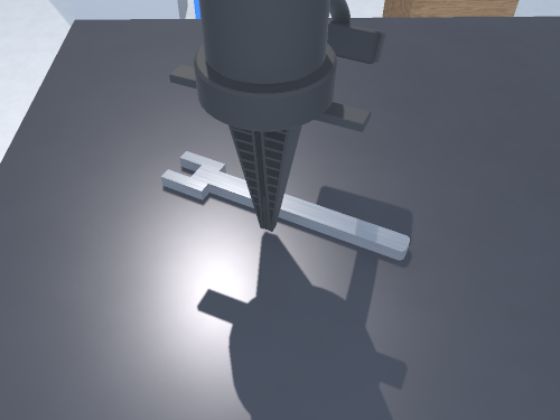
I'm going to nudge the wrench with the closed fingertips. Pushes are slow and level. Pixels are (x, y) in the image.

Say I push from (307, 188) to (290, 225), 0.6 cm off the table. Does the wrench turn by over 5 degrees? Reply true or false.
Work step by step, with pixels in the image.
In the image, it goes mostly down.
The center of mass is at (271, 201).
The push's line passes right of the center of mass.
Pushing down, right of the center of mass, turns it clockwise.
Answer: true
